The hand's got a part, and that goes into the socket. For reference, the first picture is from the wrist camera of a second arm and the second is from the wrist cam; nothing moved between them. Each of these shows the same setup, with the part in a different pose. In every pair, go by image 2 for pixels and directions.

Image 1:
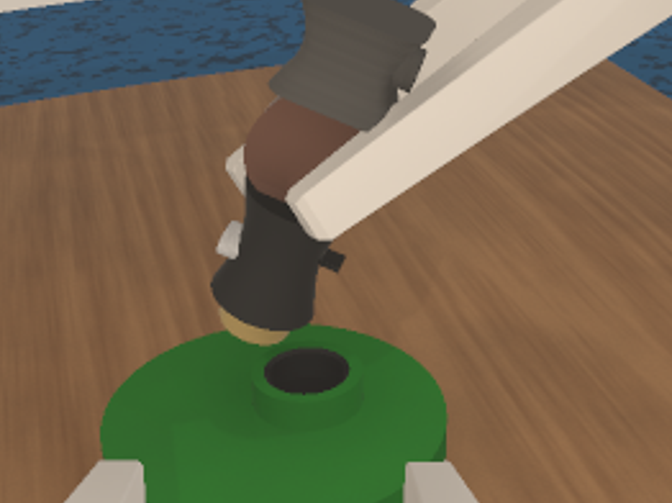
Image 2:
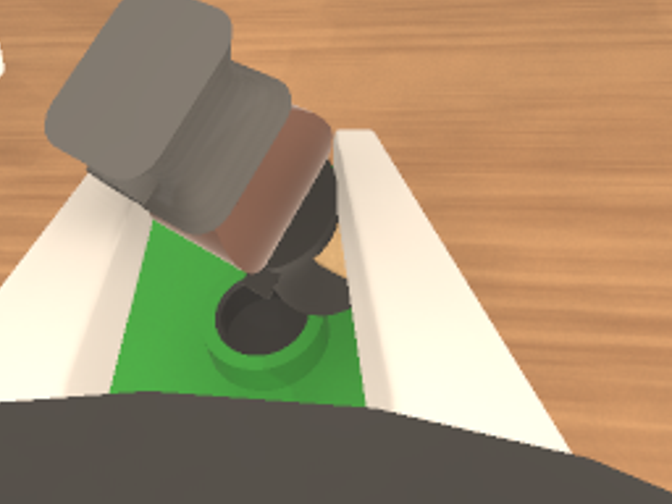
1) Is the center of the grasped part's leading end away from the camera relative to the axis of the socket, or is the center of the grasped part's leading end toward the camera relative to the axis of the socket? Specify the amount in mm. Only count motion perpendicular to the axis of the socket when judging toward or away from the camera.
Away, 2.2 mm
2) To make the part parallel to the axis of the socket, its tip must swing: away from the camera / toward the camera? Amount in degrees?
Toward, 14°

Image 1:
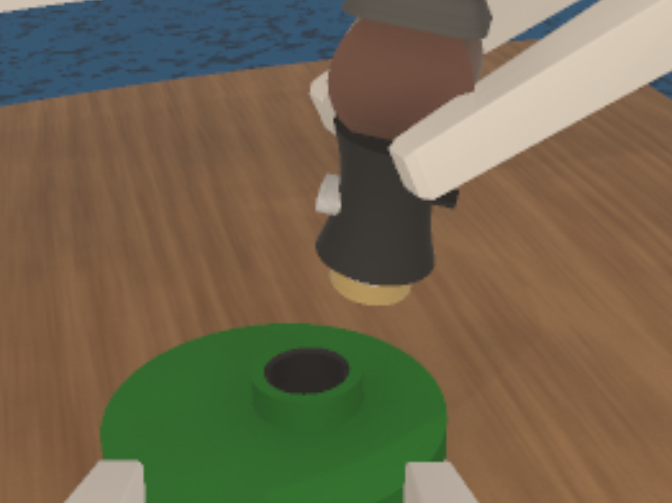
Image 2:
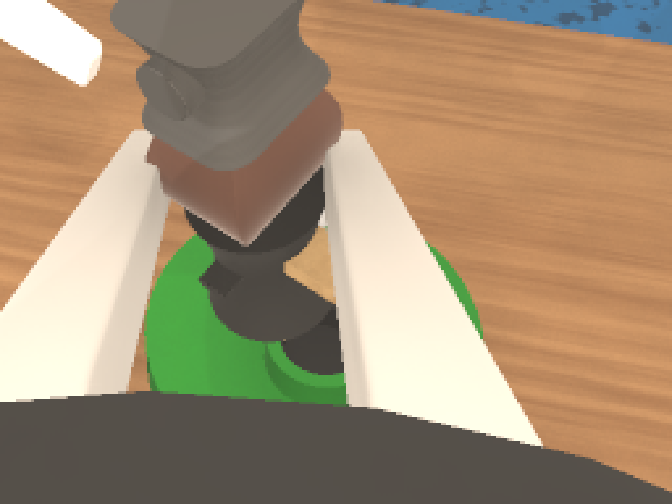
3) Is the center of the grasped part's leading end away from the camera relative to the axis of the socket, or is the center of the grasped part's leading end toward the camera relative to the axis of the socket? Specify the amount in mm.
Toward, 10.5 mm
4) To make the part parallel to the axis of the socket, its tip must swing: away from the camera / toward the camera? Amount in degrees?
Toward, 8°

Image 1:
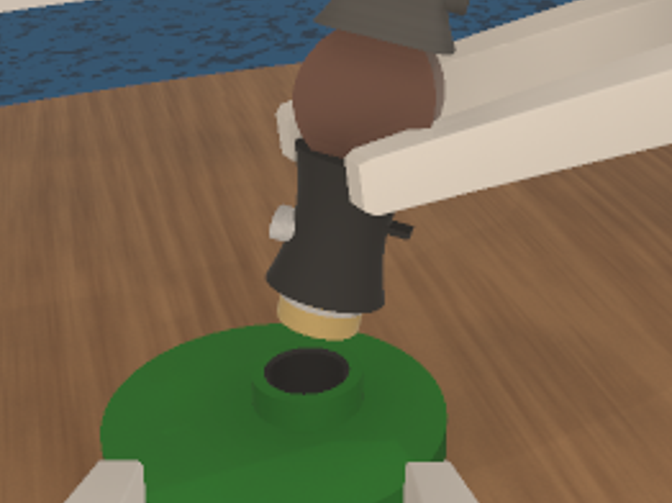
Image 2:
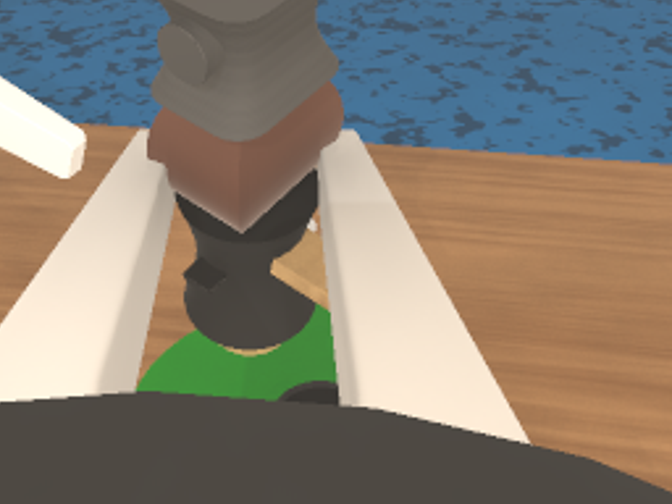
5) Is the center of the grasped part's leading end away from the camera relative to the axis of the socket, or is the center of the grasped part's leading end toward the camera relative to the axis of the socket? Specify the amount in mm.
Away, 2.7 mm
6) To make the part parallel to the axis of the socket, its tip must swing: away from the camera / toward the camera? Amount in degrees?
Toward, 17°

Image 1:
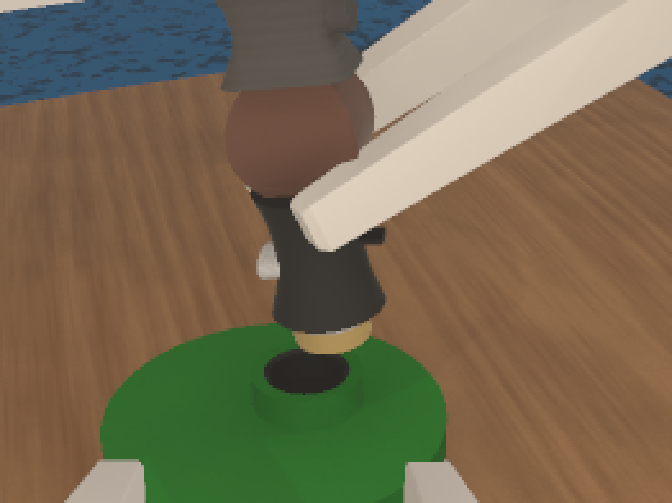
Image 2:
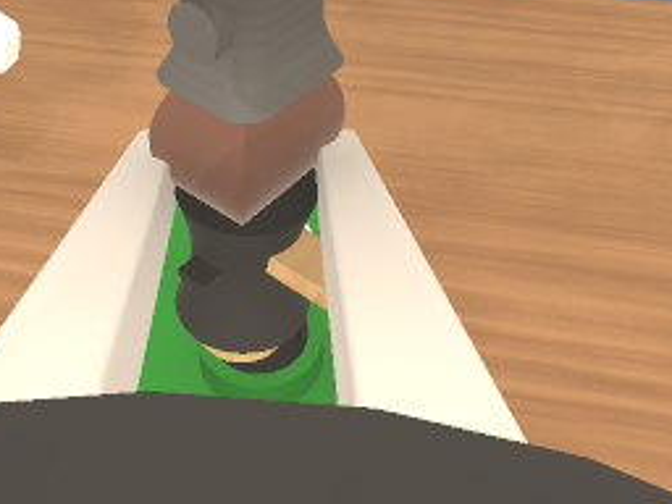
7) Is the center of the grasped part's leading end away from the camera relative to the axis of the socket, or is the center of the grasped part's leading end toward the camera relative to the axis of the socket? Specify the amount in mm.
Toward, 4.8 mm
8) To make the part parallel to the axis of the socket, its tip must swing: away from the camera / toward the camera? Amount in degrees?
Away, 4°
